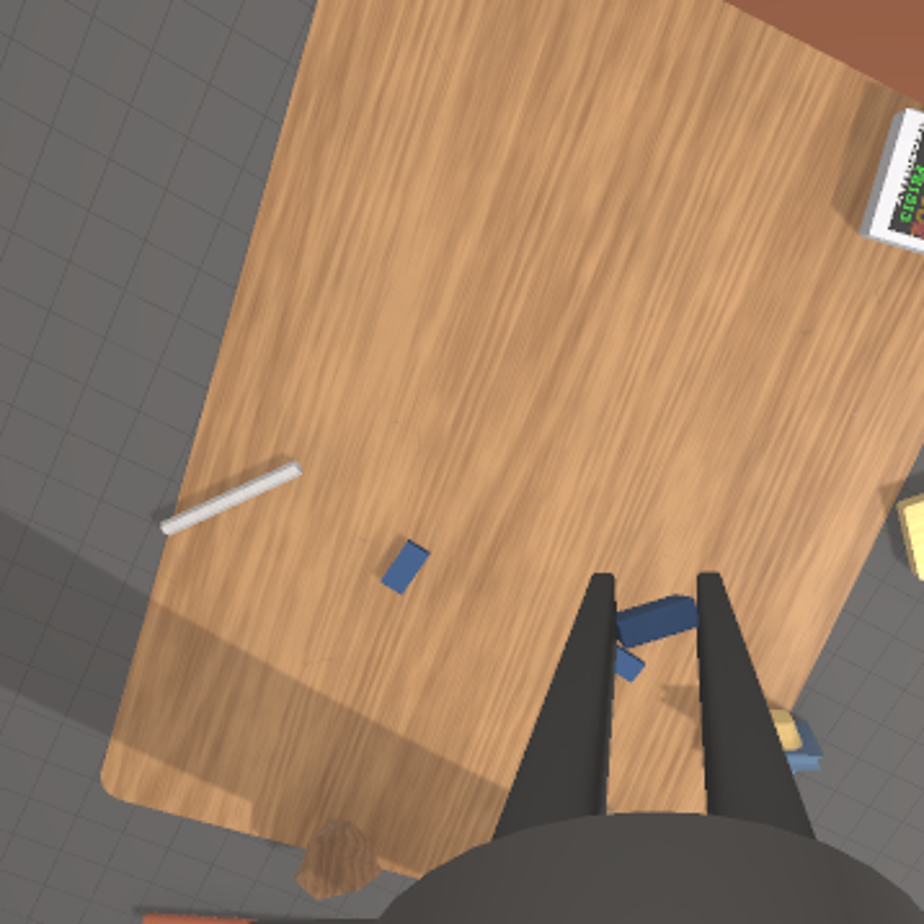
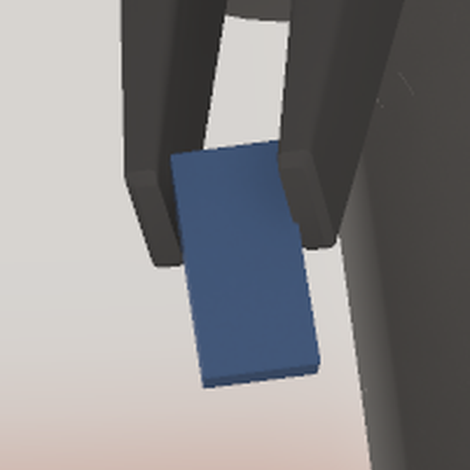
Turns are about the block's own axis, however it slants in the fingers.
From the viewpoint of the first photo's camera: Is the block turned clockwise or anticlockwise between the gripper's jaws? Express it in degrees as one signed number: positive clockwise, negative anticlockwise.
-16
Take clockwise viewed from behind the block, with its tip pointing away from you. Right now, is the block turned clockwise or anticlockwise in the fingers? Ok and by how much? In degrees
16° anticlockwise
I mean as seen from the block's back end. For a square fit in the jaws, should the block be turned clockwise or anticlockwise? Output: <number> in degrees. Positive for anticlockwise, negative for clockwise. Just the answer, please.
-16
